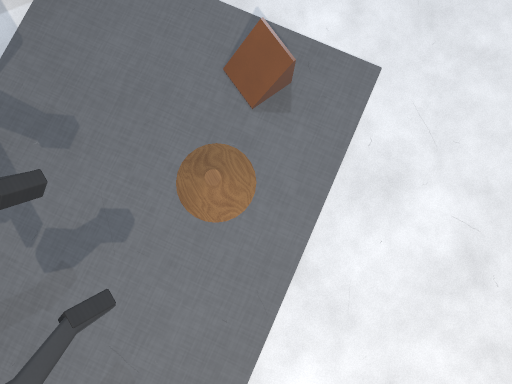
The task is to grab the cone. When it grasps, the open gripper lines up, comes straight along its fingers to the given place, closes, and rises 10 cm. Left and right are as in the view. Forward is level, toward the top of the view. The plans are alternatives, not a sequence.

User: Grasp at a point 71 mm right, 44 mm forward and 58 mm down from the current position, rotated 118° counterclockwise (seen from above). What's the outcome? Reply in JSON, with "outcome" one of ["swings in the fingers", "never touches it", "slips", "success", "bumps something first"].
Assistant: {"outcome": "slips"}

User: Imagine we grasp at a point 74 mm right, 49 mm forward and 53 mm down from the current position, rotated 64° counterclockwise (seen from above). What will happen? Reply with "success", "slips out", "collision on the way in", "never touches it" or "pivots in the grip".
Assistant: slips out
